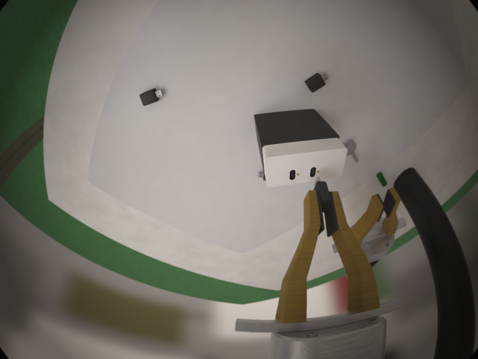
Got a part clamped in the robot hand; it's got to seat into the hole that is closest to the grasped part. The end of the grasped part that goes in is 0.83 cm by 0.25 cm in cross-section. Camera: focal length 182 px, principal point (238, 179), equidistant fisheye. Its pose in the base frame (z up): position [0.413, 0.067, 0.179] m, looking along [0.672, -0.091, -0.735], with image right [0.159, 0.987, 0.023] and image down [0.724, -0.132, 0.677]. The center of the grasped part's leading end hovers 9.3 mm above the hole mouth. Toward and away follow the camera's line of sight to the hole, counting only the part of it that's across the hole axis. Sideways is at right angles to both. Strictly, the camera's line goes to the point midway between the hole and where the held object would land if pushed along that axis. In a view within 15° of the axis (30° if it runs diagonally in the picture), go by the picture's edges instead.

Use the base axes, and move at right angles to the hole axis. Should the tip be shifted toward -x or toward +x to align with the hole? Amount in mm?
0 mm
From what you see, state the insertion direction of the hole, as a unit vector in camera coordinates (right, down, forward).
[-0.02, -0.68, 0.74]
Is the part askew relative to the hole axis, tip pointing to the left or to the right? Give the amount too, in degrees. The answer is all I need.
Right, 7°
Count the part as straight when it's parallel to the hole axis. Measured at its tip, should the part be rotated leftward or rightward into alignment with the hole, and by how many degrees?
Leftward, 7°
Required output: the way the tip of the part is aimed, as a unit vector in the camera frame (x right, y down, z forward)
[0.09, -0.72, 0.69]
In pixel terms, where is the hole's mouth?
(312, 172)
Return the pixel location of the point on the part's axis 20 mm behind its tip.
(322, 201)
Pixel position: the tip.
(317, 180)
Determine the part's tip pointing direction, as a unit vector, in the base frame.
[-0.04, 0.12, -0.99]
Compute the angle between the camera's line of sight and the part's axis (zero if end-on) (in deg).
49°
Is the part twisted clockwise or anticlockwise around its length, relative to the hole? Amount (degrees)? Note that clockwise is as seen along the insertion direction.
Can't tell exactly from this view: somewhere between 18° clockwise and 14° anticlockwise. A closer look or another angle would help.
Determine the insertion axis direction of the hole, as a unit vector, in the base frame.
[0.00, 0.00, -1.00]
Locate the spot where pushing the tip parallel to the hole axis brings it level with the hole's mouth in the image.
(313, 172)
